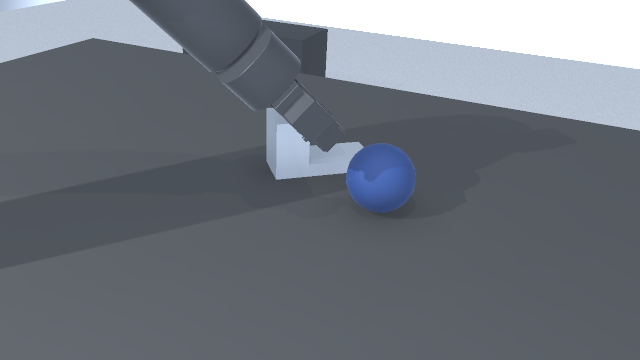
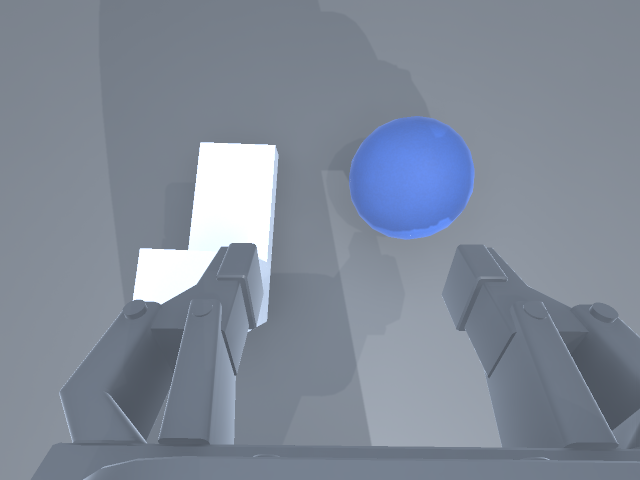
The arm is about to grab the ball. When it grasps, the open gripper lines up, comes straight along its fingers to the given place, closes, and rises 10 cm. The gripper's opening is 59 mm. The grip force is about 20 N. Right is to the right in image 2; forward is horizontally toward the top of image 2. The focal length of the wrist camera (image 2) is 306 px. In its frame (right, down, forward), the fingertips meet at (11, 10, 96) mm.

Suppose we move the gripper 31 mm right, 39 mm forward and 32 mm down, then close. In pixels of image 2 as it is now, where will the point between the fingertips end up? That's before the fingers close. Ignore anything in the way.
(415, 186)

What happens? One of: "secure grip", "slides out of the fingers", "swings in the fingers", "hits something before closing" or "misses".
secure grip

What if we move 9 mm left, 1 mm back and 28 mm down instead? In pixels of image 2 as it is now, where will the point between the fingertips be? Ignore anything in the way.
(324, 277)

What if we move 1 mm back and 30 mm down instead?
(346, 277)
